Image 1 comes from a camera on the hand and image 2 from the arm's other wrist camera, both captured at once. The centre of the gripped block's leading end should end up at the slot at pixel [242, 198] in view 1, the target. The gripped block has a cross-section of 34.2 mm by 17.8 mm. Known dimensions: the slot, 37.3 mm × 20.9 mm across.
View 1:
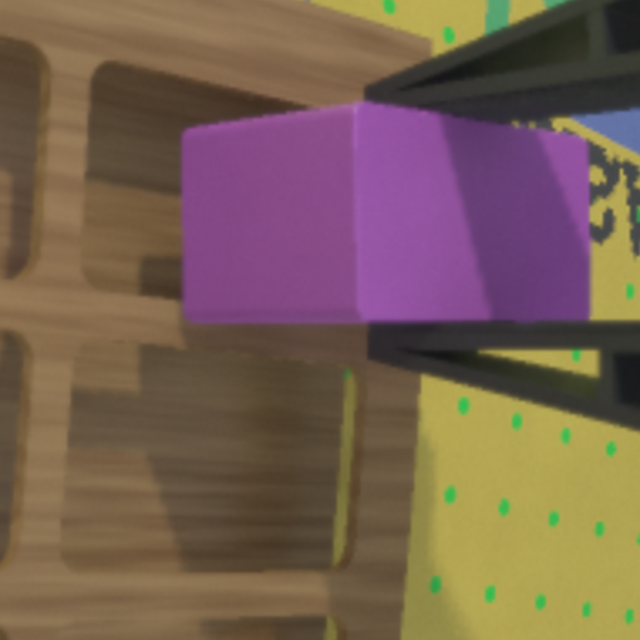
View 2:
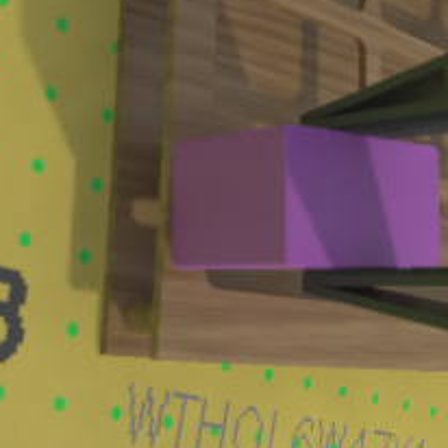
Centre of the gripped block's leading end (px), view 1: (311, 232)
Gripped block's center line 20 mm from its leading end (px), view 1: (470, 221)
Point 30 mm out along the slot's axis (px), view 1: (485, 173)
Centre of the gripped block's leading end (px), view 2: (258, 209)
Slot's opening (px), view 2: (292, 230)
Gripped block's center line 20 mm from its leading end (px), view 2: (361, 202)
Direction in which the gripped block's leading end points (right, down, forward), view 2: [-0.50, 0.00, 0.87]
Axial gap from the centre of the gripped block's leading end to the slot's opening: 1 mm
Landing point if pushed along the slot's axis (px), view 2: (255, 209)
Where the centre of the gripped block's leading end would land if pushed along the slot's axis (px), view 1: (306, 232)

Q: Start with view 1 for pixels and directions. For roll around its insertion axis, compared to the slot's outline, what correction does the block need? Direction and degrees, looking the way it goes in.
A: Clockwise 4.8°

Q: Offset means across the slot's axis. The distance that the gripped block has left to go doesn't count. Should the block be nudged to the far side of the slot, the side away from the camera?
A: No

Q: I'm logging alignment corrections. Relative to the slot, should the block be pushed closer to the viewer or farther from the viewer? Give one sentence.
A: It should be pushed closer to the viewer.

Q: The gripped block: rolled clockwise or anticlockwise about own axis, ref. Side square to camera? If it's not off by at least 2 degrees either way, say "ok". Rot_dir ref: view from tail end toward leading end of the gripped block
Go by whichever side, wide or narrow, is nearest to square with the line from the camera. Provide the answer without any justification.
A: Clockwise

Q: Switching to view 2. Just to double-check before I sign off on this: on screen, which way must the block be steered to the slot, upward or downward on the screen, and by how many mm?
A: Downward, 4 mm

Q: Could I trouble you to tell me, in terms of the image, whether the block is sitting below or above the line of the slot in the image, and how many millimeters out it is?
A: Above, 4 mm
